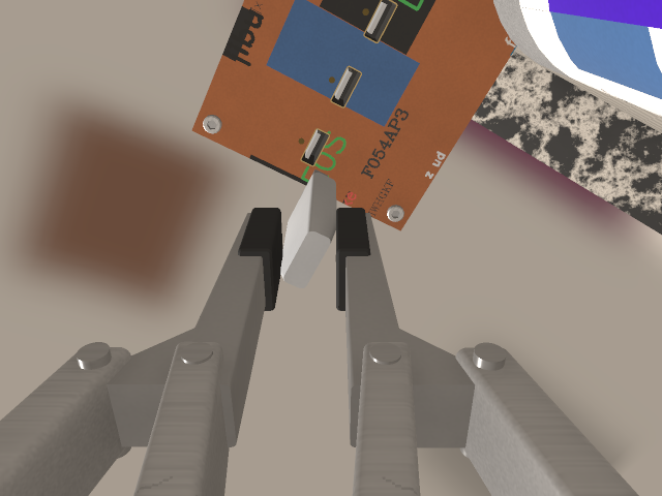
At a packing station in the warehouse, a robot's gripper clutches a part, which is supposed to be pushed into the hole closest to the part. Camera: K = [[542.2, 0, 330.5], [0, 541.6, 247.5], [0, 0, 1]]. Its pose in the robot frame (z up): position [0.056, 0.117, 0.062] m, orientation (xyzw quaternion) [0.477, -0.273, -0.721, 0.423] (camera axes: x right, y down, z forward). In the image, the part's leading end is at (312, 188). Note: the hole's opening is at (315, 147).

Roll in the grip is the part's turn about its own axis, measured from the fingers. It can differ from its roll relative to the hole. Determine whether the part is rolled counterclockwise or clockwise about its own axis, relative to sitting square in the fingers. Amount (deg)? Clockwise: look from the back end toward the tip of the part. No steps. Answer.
Clockwise, 27°

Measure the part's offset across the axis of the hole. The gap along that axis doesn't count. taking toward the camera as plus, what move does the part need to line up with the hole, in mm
+5.8 mm

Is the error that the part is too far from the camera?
Yes

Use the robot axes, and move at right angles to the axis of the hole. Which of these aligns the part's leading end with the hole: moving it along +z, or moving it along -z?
-z

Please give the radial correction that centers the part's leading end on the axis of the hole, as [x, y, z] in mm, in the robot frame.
[0.5, 2.5, -5.2]

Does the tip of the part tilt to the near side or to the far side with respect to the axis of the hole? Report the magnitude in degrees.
0°

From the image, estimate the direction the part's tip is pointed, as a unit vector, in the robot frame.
[-0.98, 0.21, 0.00]
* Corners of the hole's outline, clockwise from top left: (316, 128), (329, 135), (313, 166), (301, 160)
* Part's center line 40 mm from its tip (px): (307, 246)
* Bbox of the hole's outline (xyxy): [301, 128, 329, 166]
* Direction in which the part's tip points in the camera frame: [0.00, -0.45, 0.89]
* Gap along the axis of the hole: 24.6 mm
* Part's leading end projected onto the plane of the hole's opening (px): (314, 164)
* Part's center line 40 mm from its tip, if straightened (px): (307, 246)
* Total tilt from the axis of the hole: 0°
